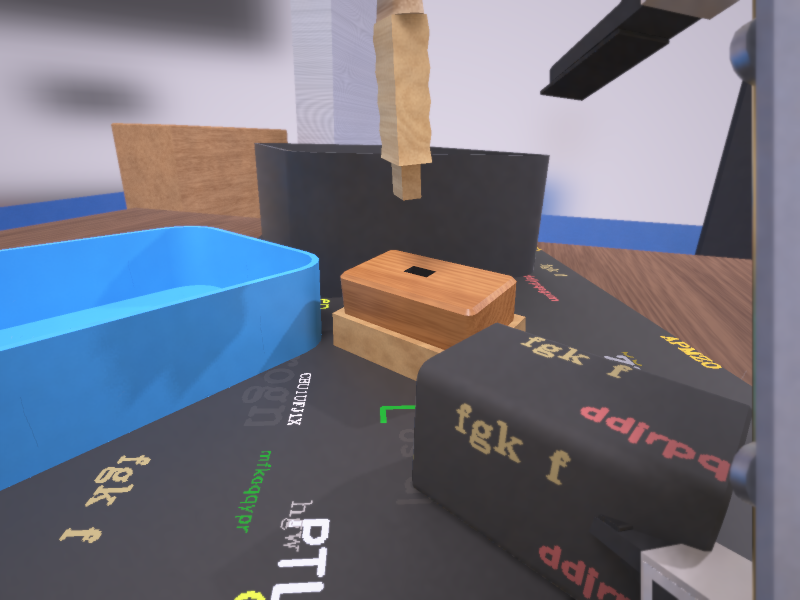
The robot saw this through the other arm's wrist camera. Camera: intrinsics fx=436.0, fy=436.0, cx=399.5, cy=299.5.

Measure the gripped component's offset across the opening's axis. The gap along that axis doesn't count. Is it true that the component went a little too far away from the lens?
No
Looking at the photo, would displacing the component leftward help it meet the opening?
No
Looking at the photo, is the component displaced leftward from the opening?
Yes
